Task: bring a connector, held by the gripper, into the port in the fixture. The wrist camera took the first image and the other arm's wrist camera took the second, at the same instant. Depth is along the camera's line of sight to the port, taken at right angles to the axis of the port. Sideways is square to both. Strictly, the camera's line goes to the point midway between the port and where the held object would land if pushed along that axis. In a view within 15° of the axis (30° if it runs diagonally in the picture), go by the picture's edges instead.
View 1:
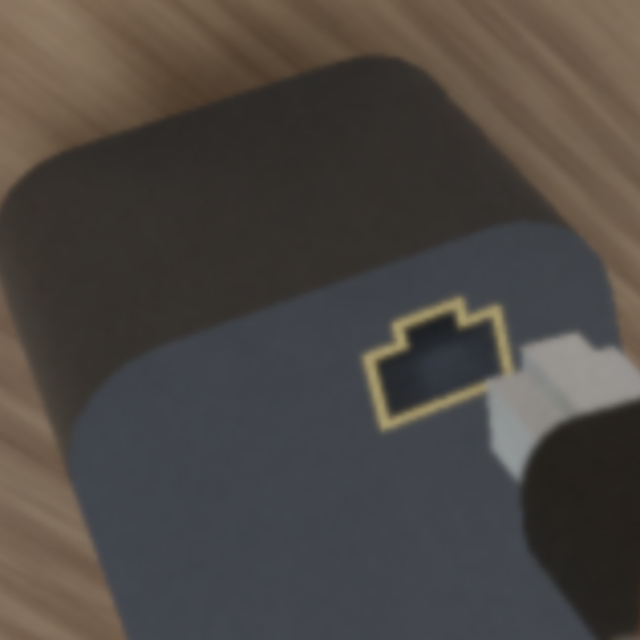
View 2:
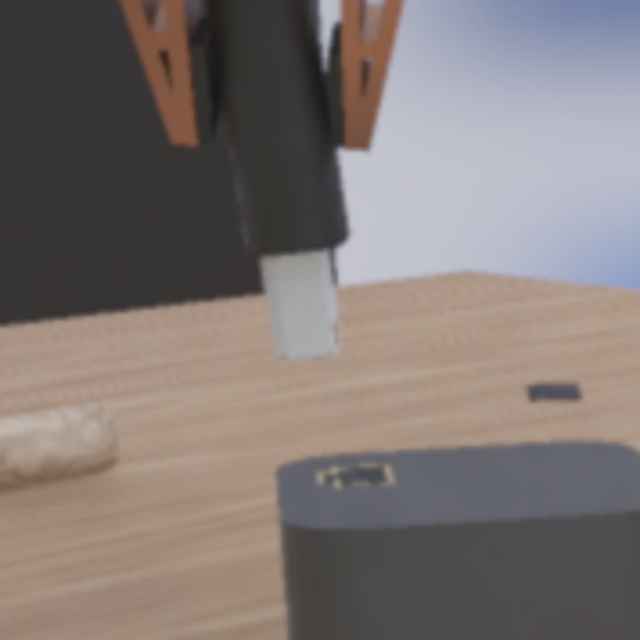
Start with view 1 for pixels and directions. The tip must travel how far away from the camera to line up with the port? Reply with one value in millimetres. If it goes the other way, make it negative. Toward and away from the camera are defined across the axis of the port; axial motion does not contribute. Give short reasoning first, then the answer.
View 1: tip at [552, 396], port at [440, 367]
View 2: tip at [316, 351], port at [362, 475]
Let g be the gap along the axis, d the offset away from view 1's camera, and s the offset to the right in view 1
s ≈ 6.4 mm
In view 1 it looks 7.6 mm out along the axis: 0.59 g + 0.81 d - 0.02 s = 7.6
In view 2 it looks 18.2 mm out along the axis: 0.98 g + 0.08 d + 0.18 s = 18.2
Solving: g = 17.7 mm, d = -3.3 mm
So: 3.3
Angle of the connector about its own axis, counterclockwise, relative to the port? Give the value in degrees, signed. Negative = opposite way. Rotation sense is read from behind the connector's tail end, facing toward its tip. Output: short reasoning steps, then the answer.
Across its tip, its midline runs from [488, 413] to [615, 380]
Matched to the port, that would run from [490, 421] to [614, 372]
So it's rolled about 7° clockwise
So: -7
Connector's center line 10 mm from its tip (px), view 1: [600, 449]
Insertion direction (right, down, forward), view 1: [-0.41, -0.42, 0.81]
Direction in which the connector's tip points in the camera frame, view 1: [-0.40, -0.34, 0.85]
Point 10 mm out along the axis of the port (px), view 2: [358, 407]
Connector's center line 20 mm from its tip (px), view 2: [294, 212]
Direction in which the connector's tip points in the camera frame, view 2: [0.11, 0.95, 0.28]
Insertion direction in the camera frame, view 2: [0.02, 0.96, 0.27]
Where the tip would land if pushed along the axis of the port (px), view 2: [324, 471]
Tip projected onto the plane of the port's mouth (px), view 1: [477, 301]
